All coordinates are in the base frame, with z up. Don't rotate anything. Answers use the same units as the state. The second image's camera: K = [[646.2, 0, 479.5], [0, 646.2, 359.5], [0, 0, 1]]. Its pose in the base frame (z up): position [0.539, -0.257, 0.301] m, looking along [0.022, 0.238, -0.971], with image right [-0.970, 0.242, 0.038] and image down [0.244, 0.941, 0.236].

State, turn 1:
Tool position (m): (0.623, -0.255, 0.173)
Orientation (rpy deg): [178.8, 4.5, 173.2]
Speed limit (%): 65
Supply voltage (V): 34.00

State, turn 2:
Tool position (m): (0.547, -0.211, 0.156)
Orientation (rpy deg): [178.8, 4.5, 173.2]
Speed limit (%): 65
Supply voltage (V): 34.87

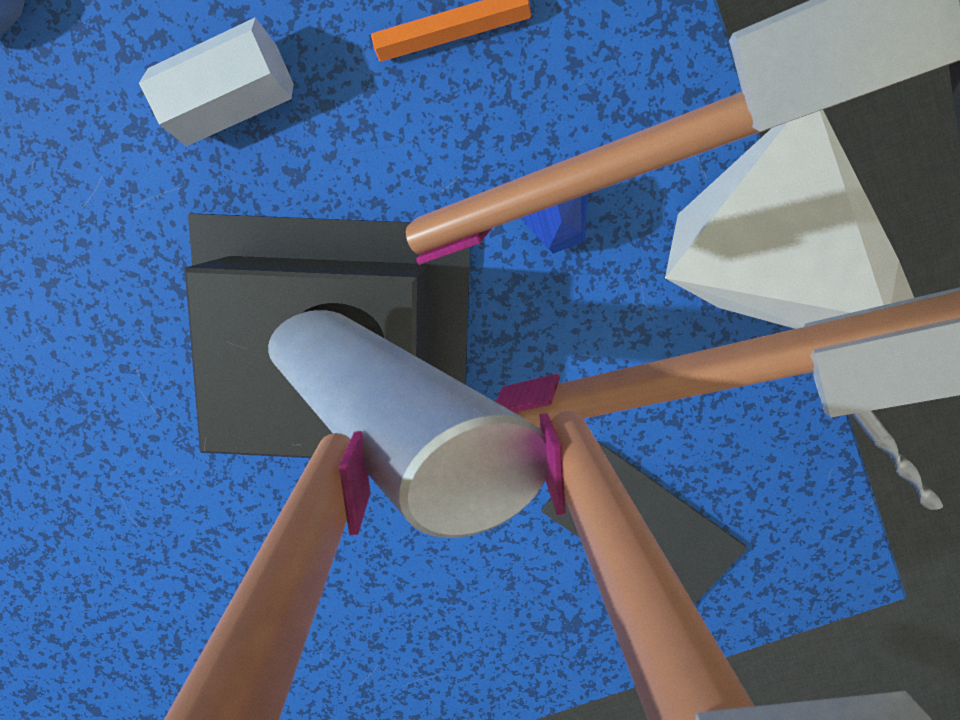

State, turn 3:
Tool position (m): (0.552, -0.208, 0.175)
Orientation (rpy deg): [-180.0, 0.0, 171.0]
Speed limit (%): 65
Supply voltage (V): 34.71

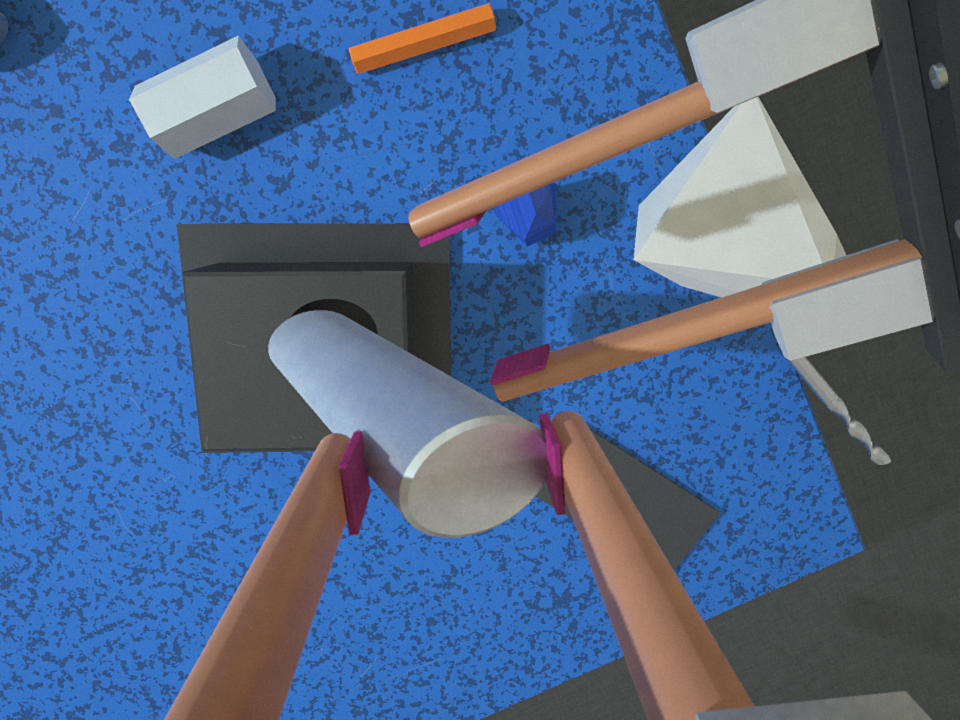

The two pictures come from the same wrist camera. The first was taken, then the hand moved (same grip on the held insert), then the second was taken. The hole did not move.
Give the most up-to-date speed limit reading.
65%
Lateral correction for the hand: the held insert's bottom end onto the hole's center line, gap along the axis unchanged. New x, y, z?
(0.553, -0.205, 0.175)
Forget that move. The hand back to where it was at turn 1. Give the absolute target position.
(0.623, -0.255, 0.173)
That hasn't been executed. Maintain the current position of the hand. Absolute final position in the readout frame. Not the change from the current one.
(0.552, -0.208, 0.175)
